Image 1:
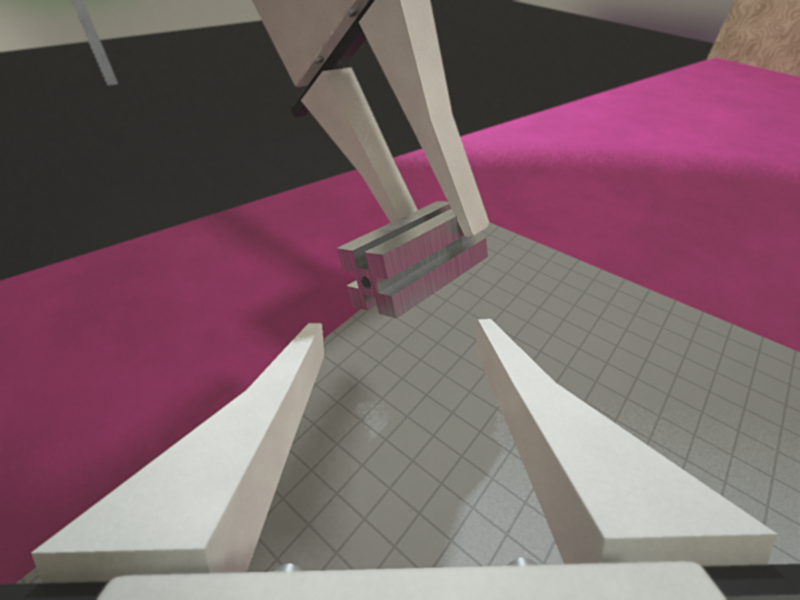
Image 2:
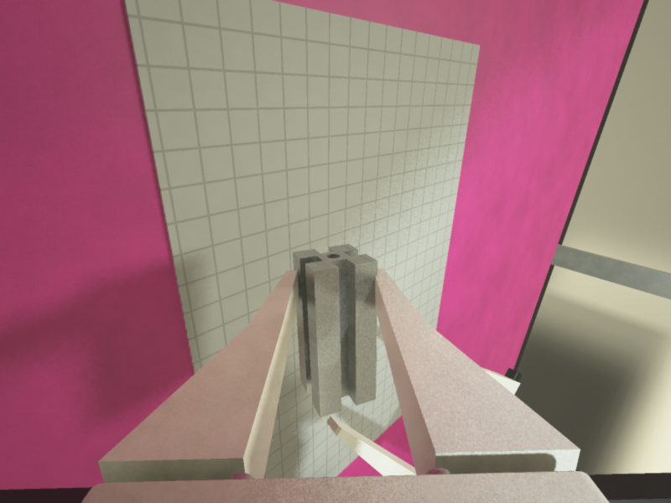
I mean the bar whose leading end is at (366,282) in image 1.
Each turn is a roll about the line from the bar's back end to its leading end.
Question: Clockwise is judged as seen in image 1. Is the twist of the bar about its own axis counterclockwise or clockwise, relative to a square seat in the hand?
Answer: clockwise
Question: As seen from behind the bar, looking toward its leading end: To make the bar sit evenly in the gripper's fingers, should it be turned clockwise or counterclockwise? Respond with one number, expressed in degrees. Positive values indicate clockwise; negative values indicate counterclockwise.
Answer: +23
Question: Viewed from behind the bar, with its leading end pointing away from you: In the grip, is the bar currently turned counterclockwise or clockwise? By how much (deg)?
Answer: counterclockwise, 23 degrees
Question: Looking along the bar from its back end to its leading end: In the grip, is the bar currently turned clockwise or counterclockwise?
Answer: counterclockwise
